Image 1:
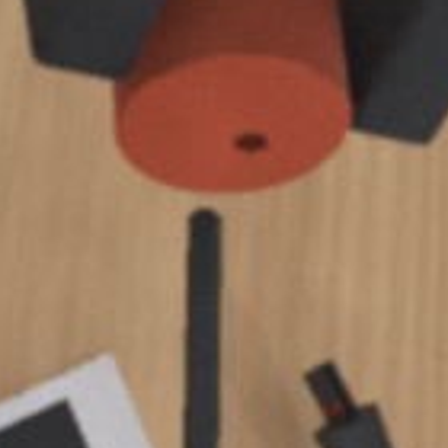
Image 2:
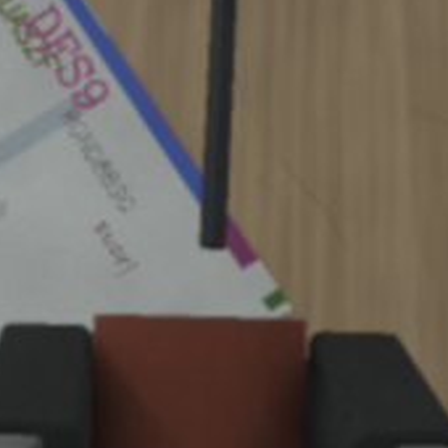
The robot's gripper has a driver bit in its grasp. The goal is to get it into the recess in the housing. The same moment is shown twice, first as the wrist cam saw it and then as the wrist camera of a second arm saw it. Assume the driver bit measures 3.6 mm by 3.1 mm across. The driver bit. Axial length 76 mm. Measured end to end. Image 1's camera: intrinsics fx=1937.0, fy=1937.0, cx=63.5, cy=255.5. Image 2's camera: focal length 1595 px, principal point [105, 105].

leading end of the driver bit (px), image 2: [212, 248]
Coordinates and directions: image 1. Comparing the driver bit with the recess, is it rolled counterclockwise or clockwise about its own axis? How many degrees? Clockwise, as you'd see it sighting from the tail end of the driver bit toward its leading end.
Unclear from this view: probably between 16° counterclockwise and 54° counterclockwise. A closer look or another angle would help.
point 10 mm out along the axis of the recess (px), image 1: [257, 225]
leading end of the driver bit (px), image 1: [204, 214]
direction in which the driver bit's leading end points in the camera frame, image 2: [-0.06, 0.97, -0.23]
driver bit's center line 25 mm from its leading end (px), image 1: [201, 444]
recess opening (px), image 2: [174, 315]
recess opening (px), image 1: [250, 143]
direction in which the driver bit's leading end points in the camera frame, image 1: [0.05, -0.89, 0.46]
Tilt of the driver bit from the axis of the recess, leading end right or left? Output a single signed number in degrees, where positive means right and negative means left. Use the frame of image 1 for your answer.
4
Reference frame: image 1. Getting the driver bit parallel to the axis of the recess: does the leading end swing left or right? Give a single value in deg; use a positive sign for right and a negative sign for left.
-4
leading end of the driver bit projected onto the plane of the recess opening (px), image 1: [200, 151]
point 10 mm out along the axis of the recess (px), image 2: [176, 227]
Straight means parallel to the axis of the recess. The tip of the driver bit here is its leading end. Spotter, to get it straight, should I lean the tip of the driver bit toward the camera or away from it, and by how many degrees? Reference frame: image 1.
Away from the camera, 4°
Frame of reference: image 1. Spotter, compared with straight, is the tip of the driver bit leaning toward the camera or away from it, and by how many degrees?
Toward the camera, 4°
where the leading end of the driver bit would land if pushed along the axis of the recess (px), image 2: [211, 316]
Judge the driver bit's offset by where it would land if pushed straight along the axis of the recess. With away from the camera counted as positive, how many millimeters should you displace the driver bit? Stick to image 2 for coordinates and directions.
-3 mm
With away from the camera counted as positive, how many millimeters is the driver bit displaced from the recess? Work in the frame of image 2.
3 mm
